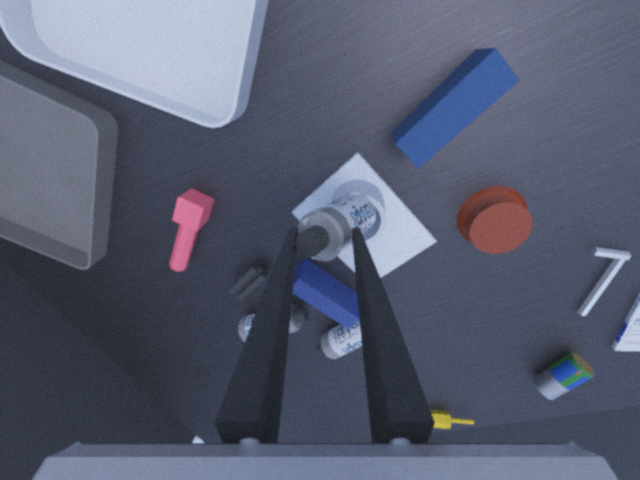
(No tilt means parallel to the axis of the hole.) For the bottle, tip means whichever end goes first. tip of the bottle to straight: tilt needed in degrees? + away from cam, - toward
-10°
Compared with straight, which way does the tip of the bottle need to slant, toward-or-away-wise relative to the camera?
Toward the camera
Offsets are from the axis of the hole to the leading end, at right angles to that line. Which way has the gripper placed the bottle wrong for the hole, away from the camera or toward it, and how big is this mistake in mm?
Toward the camera, 11.3 mm.
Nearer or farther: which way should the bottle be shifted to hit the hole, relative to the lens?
Farther
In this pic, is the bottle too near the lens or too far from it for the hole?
Too near
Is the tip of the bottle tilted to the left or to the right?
The tip is tilted to the right.
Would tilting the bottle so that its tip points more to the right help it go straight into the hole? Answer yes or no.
no
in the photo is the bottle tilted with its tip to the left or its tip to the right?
right
